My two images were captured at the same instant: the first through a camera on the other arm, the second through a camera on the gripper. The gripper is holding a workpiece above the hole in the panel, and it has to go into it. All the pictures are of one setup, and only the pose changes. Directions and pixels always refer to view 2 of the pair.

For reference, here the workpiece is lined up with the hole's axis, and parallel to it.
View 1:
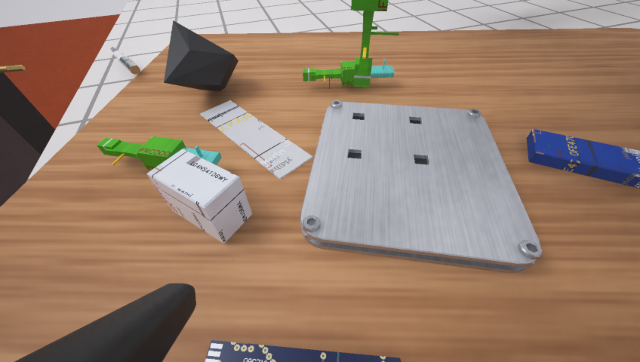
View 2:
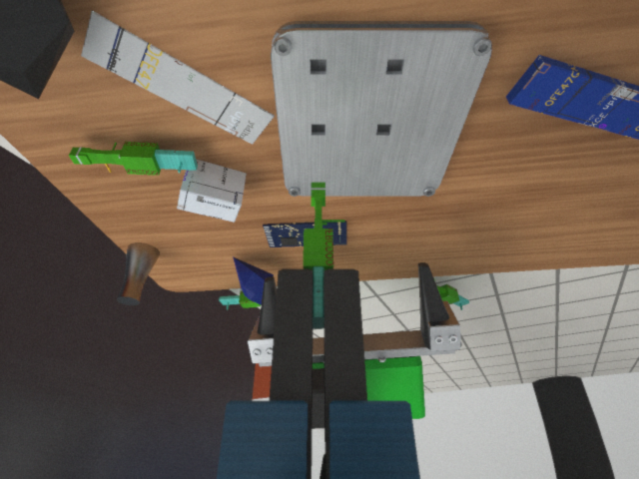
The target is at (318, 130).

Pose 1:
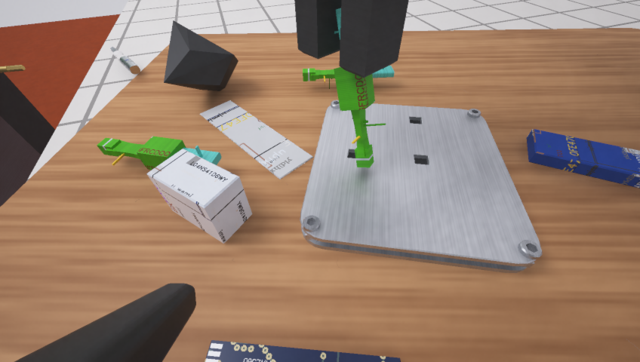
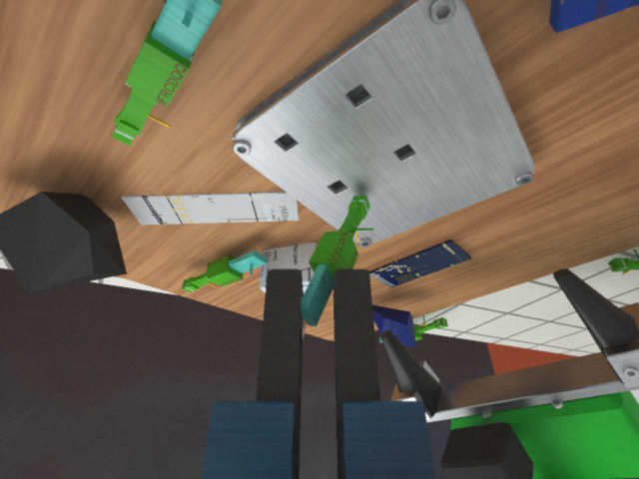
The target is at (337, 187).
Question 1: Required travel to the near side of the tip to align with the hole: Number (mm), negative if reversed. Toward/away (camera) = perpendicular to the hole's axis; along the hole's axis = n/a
+6
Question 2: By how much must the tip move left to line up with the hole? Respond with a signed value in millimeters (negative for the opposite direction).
+10
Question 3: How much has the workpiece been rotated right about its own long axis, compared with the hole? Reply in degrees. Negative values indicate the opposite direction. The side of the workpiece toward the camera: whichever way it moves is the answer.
+15
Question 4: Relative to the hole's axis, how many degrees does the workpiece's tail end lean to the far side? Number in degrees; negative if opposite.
-11
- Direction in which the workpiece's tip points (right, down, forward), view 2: [0.38, -0.69, 0.62]
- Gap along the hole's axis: 3 mm
